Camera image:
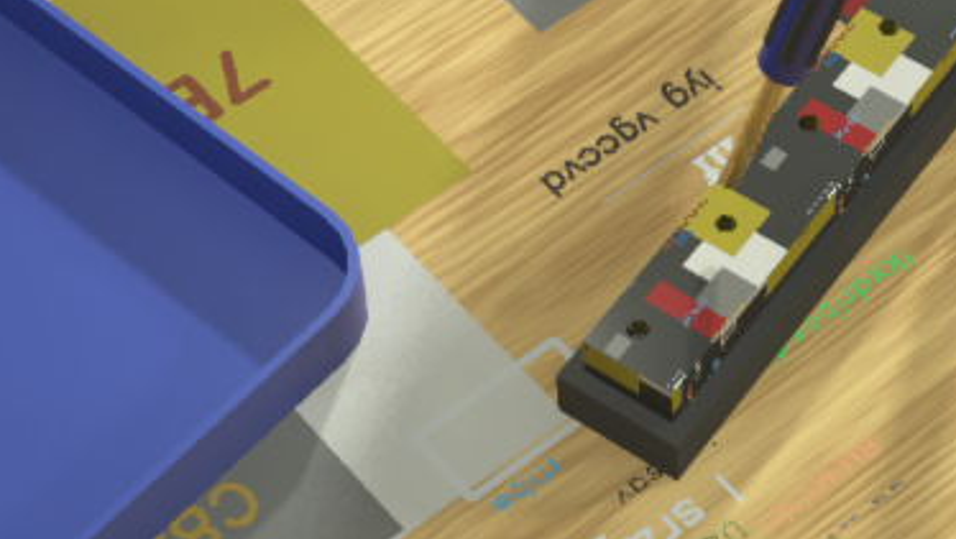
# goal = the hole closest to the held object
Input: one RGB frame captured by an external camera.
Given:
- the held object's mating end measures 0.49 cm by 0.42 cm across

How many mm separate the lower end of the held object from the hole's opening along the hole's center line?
10 mm

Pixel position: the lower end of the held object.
[728, 182]

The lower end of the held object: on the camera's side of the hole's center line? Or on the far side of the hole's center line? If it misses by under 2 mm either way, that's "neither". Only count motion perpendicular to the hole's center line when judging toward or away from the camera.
far side

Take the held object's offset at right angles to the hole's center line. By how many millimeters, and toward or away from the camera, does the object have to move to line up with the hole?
4 mm toward the camera.

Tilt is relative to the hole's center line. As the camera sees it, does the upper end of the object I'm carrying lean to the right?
Yes

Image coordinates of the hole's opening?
[725, 223]

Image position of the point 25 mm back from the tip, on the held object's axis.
[759, 116]

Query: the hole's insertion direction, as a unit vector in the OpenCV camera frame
[-0.03, 0.55, 0.83]

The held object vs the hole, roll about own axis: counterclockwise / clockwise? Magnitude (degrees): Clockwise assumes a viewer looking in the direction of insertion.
Unclear from this view: somewhere between 24° clockwise and 10° counterclockwise. A closer look or another angle would help.

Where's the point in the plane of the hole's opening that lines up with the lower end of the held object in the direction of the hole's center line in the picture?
[727, 207]

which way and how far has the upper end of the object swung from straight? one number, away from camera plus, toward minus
+2°
